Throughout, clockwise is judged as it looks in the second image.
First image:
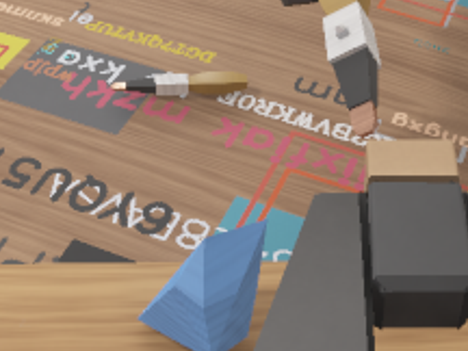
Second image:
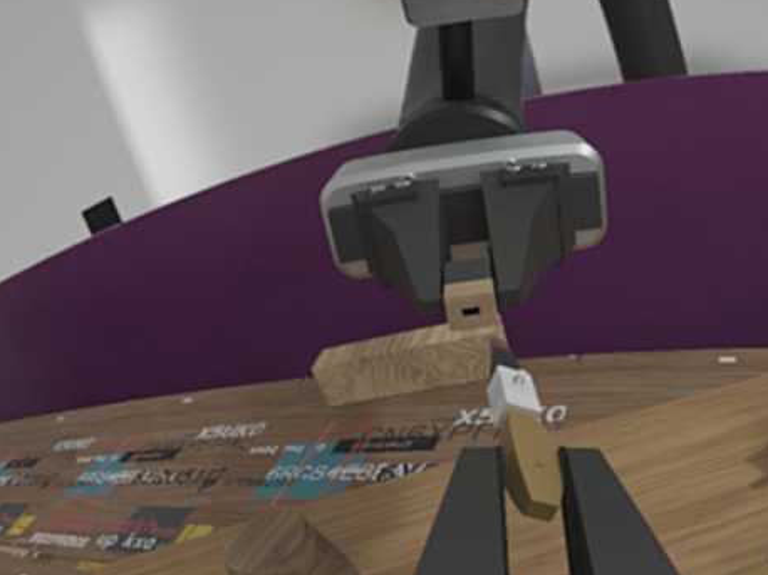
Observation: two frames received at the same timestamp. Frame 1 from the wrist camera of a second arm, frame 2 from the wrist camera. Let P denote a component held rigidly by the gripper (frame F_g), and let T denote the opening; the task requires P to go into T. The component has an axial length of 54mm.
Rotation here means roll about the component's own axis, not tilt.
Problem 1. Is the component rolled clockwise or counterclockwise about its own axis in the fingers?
Clockwise

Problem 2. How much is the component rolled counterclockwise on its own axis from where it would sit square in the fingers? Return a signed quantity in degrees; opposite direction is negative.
-20.1
